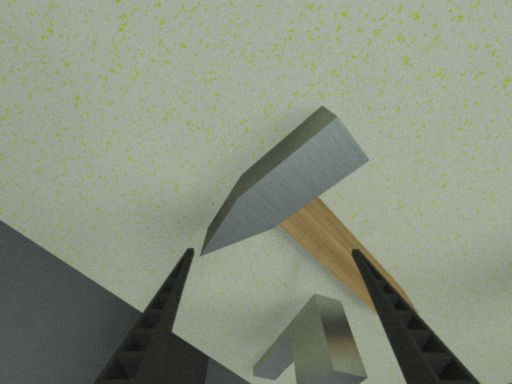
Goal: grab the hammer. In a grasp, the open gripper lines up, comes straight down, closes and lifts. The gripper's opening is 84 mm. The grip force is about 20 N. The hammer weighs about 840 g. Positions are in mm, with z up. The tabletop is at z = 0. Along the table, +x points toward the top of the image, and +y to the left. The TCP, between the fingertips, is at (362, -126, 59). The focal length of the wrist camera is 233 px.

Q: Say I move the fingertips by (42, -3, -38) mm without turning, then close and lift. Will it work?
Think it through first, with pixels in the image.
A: Open fingertips: (205, 150) and (348, 151)
Their height above the table: 21 mm
Way in: a finger hits the hammer at (357, 154).
Answer: No

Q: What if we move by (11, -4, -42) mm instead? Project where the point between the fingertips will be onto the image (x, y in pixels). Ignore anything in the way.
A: (276, 193)

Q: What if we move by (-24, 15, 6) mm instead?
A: (245, 290)

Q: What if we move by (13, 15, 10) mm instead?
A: (242, 245)

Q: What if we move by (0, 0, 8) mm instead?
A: (274, 263)
